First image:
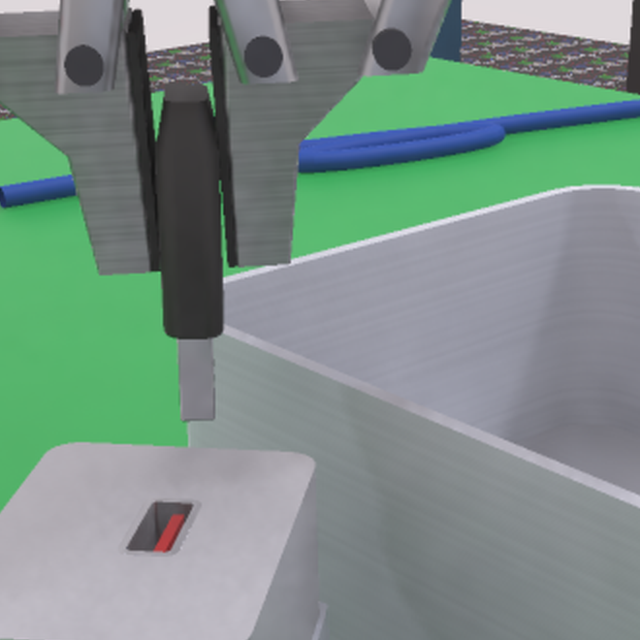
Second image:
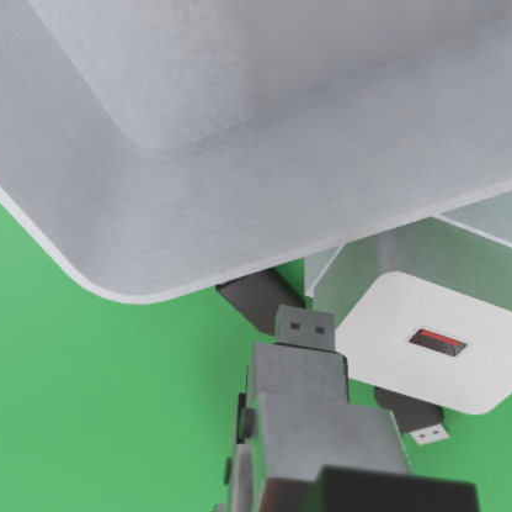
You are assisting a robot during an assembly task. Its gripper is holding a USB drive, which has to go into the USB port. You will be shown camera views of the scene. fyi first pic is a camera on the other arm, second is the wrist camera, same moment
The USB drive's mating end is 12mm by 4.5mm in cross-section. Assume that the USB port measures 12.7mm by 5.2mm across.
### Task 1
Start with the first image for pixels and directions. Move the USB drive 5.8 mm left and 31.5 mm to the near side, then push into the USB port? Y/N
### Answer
No. Turn the USB drive 12° clockwise, as seen from its back end. Then make that move, and push it straight in.
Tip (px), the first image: [198, 405]
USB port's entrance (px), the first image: [160, 526]
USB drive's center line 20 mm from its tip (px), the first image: [192, 258]
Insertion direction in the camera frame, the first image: [0.01, 0.86, 0.51]
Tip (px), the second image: [305, 315]
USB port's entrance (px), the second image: [438, 342]
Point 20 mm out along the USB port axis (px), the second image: [448, 416]
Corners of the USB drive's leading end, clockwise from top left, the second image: [279, 303], [335, 313], [329, 327], [275, 317]
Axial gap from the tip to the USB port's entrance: 2.1 mm
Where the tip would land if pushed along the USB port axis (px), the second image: [305, 308]
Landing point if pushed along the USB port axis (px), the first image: [199, 419]
